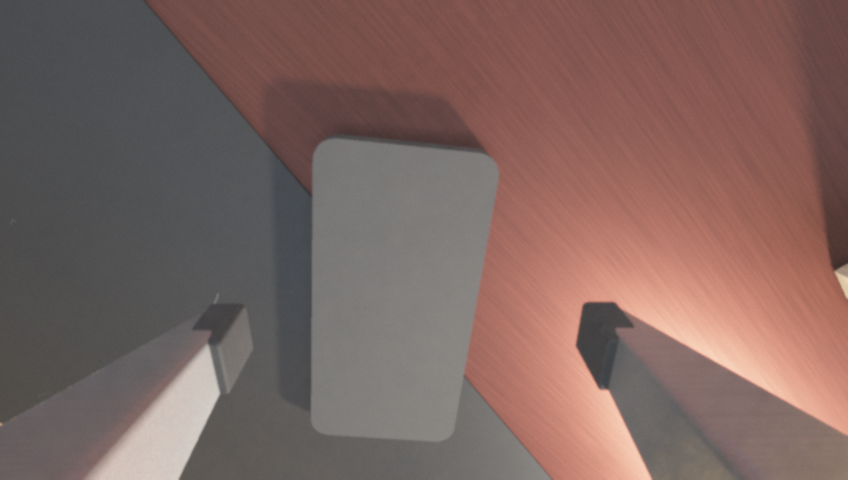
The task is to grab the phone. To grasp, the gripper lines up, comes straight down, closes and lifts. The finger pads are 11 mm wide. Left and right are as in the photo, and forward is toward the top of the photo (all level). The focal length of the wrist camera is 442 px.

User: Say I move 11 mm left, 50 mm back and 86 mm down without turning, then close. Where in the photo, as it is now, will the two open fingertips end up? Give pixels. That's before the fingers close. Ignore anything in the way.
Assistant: (305, 311) and (481, 310)

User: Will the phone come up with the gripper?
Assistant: Yes

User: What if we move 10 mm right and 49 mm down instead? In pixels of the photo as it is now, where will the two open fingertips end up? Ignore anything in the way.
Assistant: (325, 247) and (560, 246)

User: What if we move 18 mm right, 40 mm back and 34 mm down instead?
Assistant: (349, 364) and (579, 362)
